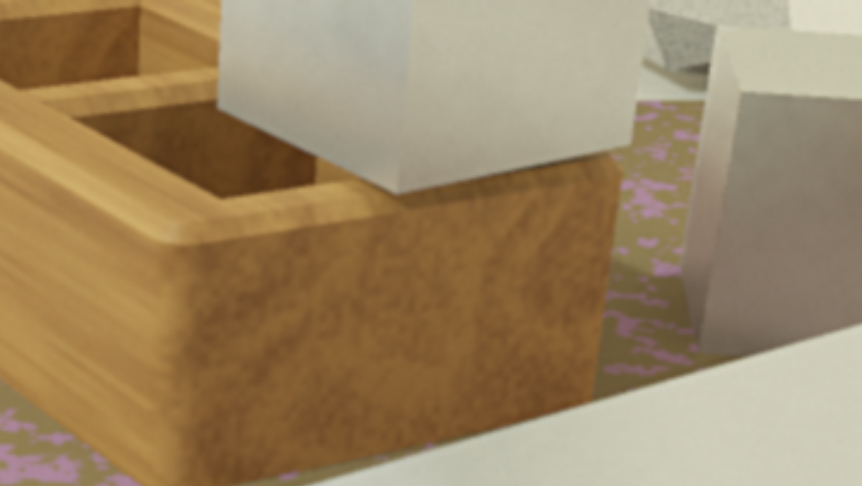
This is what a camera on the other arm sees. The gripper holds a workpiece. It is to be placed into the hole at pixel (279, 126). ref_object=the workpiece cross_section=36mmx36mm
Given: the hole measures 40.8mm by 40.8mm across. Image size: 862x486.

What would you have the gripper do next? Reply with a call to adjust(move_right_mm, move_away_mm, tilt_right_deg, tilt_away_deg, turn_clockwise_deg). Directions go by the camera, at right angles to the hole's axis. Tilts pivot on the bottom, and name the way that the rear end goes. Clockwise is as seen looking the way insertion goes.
adjust(-17.5, 4.1, 0, 2, 3)
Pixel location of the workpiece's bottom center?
(420, 126)
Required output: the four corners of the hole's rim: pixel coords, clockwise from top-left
(59, 103), (323, 70), (508, 150), (226, 192)
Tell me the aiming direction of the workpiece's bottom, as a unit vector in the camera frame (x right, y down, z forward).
[-0.03, 0.85, 0.53]
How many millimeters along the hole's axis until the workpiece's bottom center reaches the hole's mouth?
2 mm
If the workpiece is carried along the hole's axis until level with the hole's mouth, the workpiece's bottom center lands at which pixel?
(419, 143)
